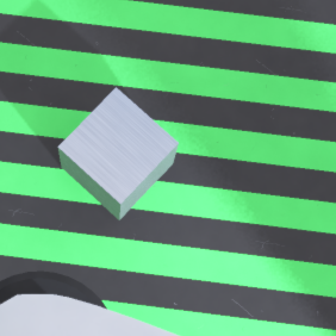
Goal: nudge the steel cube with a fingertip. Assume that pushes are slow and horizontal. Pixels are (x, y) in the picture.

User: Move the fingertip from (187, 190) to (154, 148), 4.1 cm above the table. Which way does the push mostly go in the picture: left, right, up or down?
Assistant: up

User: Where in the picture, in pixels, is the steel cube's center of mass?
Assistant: (117, 155)

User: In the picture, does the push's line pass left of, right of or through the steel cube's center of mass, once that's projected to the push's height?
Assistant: Right of it

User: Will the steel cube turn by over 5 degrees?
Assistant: Yes
